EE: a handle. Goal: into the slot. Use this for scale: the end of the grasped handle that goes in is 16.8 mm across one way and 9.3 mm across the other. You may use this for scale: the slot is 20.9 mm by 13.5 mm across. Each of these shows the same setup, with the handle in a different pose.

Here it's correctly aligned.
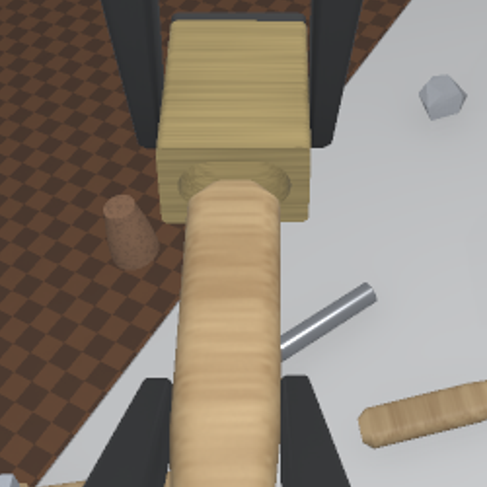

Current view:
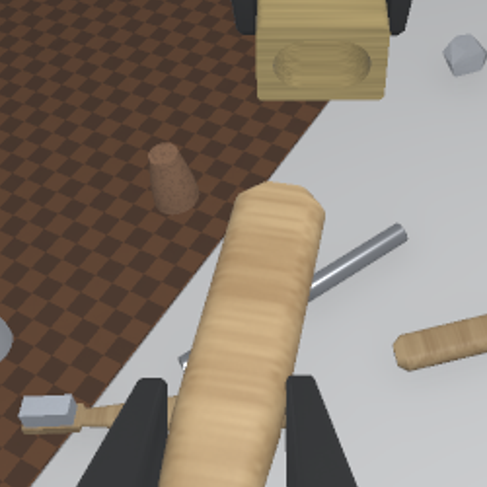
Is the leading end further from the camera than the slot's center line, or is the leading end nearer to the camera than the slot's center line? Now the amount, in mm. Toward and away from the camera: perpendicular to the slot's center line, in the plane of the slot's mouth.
Nearer, 2 mm
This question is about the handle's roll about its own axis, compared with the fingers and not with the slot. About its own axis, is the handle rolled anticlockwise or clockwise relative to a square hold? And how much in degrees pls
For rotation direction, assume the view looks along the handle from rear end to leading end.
0°
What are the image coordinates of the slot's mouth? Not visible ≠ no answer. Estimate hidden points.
(322, 65)
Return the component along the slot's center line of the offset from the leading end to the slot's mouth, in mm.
37 mm
